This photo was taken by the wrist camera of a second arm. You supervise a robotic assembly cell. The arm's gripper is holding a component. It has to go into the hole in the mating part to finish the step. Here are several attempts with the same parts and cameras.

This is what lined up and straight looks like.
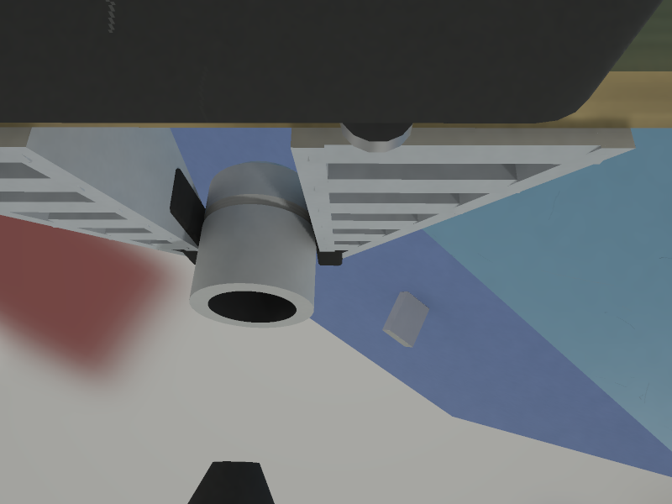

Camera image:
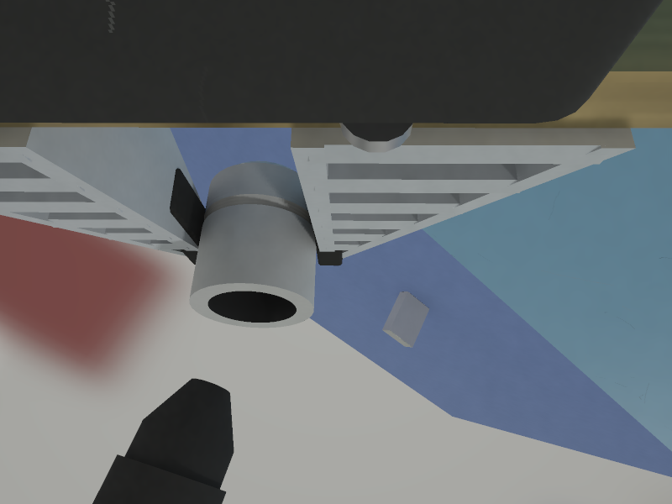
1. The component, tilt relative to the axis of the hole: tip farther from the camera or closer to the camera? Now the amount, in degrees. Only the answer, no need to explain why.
0°
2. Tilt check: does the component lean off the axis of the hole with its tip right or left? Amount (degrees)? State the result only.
right, 16°
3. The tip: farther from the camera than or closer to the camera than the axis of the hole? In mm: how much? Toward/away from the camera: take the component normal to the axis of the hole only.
farther, 3.8 mm
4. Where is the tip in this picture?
(210,386)
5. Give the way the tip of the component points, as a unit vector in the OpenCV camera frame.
[0.28, -0.81, 0.51]

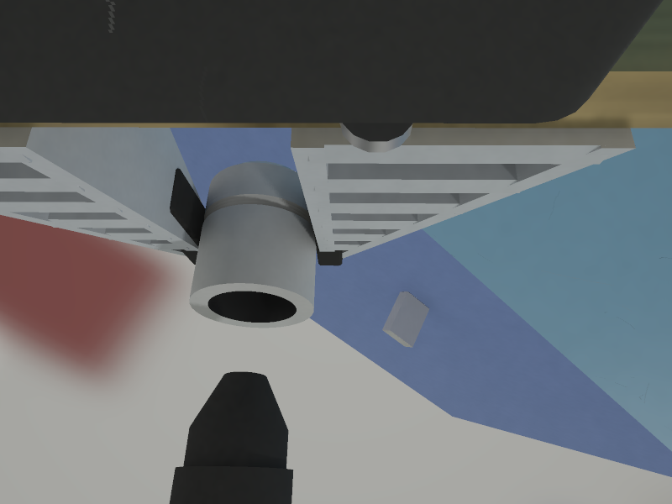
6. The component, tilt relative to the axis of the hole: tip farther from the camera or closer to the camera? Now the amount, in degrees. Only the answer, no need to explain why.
0°
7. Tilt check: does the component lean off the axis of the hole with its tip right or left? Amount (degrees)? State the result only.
0°
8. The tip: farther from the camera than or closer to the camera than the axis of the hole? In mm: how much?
farther, 0.1 mm
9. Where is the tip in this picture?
(245,376)
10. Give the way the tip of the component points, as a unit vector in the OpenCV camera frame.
[0.01, -0.88, 0.47]

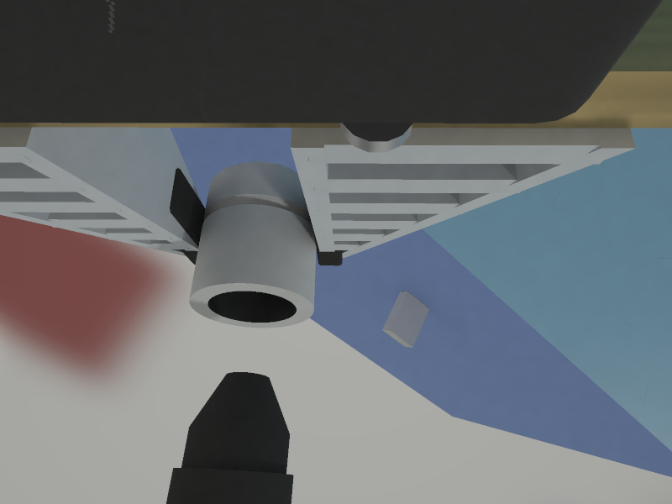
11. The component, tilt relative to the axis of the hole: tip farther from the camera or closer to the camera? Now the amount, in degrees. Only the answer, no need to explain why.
0°
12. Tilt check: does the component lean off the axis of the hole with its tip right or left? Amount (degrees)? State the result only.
right, 2°
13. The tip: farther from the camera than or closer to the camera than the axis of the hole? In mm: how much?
closer, 1.5 mm
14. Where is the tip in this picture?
(247,377)
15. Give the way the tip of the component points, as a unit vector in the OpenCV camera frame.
[0.05, -0.88, 0.47]

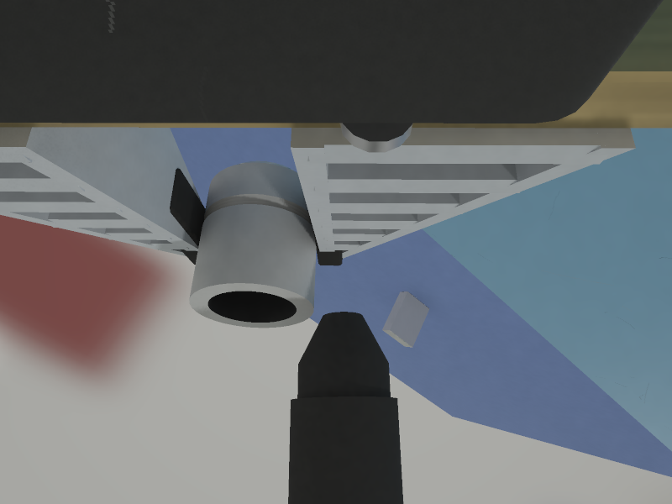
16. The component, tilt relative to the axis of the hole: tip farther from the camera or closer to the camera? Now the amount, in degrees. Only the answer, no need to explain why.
closer, 7°
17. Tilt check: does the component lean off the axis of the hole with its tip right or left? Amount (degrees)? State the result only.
left, 2°
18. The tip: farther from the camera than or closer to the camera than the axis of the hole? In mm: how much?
closer, 2.1 mm
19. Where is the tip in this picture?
(342,316)
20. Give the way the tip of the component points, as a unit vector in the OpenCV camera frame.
[-0.01, -0.94, 0.35]

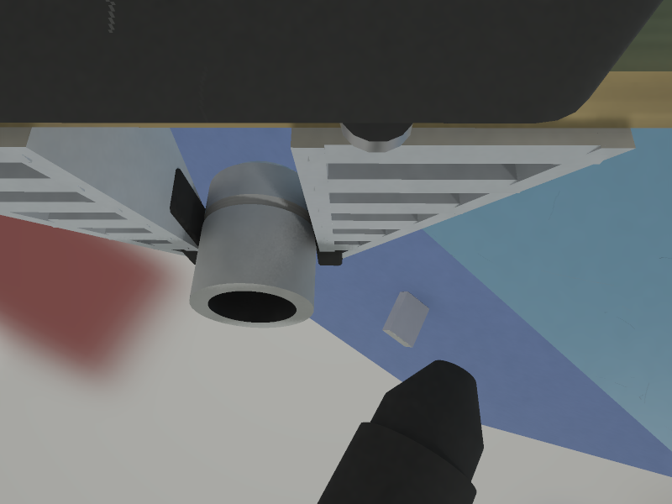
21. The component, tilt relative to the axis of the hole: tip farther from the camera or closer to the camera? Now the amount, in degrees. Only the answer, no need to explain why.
farther, 5°
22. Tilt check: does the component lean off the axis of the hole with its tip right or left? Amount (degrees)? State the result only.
right, 30°
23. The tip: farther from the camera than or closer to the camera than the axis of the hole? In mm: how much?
closer, 5.0 mm
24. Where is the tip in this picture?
(453,373)
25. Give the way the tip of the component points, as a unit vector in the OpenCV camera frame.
[0.51, -0.72, 0.47]

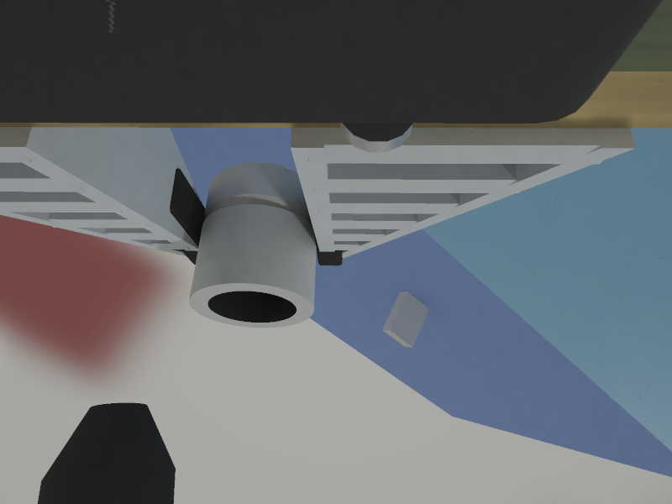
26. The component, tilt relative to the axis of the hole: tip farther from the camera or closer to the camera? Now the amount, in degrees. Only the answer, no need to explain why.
closer, 1°
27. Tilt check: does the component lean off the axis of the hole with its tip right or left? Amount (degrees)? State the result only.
left, 7°
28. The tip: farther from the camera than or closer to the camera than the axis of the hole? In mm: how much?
closer, 6.2 mm
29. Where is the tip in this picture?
(119,406)
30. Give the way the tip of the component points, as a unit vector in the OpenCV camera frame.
[-0.09, -0.90, 0.42]
